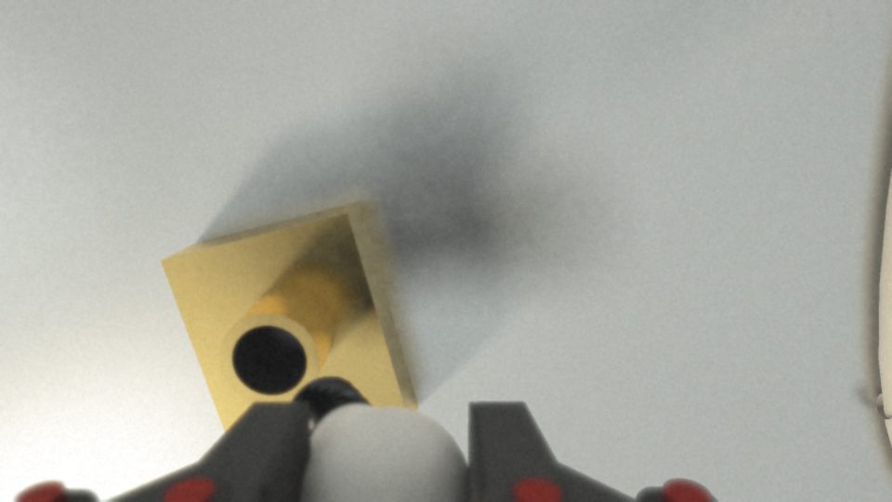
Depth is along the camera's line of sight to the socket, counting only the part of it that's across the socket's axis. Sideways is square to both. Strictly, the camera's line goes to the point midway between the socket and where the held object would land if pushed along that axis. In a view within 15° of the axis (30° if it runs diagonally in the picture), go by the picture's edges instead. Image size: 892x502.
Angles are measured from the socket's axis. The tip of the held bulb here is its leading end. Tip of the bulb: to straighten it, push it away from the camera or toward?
Toward
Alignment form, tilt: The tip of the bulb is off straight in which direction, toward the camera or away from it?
The tip is off straight by 17° away from the camera.
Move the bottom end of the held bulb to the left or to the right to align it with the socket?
Left
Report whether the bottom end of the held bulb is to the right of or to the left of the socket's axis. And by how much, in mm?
Right, 13.4 mm
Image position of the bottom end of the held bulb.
[323, 410]
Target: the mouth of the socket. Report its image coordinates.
[269, 361]
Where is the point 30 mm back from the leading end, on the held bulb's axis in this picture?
[390, 497]
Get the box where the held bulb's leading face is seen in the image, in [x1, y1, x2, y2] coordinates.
[286, 375, 357, 445]
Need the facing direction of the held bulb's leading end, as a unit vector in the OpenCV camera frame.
[-0.49, -0.16, 0.86]
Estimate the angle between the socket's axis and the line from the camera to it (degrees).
28°
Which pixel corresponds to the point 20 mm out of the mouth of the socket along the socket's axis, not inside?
[234, 410]
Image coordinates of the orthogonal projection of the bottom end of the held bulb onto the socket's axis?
[252, 384]
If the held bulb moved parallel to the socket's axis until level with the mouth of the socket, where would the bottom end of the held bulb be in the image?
[333, 385]
